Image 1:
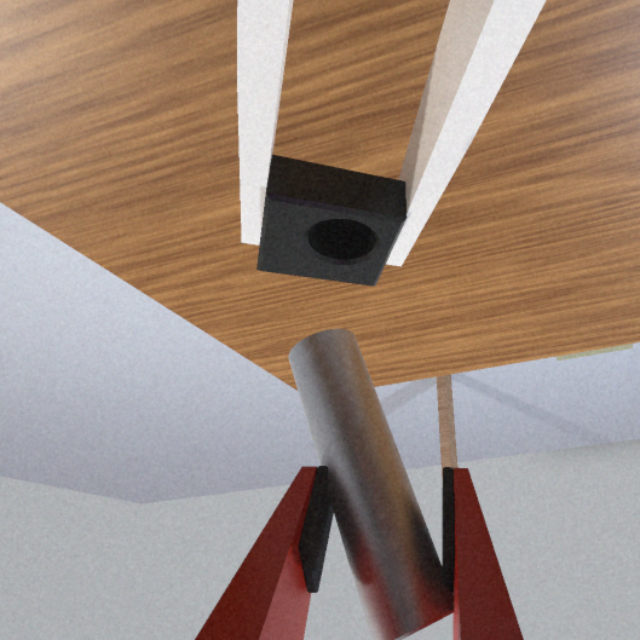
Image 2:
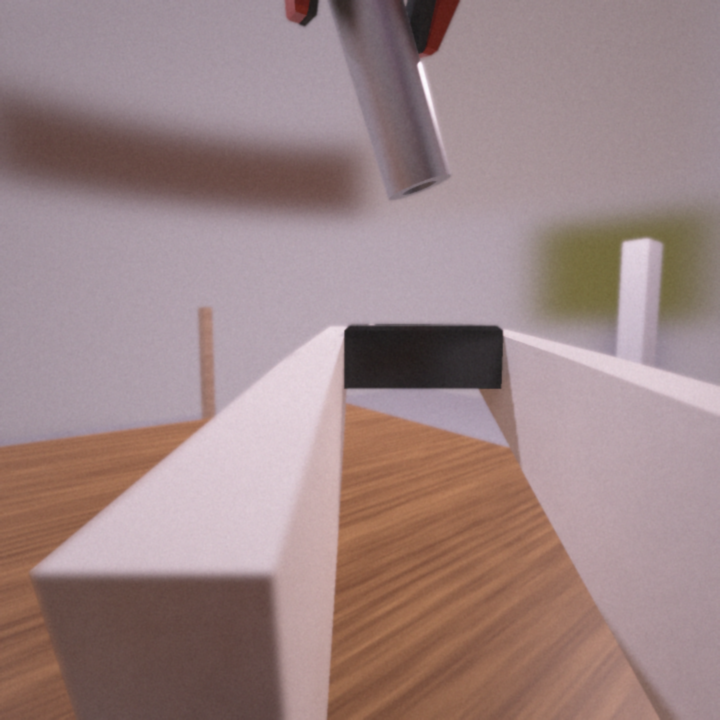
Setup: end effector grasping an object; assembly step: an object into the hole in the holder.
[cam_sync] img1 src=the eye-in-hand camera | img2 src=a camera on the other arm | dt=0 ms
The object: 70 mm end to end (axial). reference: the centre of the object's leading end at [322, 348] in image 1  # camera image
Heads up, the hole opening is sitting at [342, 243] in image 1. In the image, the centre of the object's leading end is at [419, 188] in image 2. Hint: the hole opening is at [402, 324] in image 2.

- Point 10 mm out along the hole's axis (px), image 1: [340, 268]
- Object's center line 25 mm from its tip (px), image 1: [350, 432]
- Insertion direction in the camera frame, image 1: [-0.06, -0.83, 0.55]
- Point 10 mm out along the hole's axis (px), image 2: [402, 291]
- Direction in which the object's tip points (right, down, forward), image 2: [0.32, 0.93, 0.19]
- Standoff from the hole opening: 39 mm
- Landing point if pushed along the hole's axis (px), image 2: [417, 324]
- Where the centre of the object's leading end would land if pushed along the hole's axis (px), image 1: [330, 236]
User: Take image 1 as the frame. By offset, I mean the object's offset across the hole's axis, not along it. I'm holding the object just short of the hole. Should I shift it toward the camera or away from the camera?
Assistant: I should shift it away from the camera.
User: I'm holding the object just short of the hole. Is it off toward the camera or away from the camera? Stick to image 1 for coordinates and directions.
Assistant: It's off toward the camera.
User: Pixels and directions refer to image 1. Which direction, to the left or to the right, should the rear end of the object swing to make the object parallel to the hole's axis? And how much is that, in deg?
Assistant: 19° left
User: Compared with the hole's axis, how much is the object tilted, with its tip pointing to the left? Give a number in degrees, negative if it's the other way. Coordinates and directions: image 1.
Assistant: 19
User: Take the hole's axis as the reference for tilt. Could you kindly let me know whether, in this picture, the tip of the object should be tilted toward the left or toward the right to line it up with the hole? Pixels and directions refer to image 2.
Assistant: The tip should be tilted toward the left.
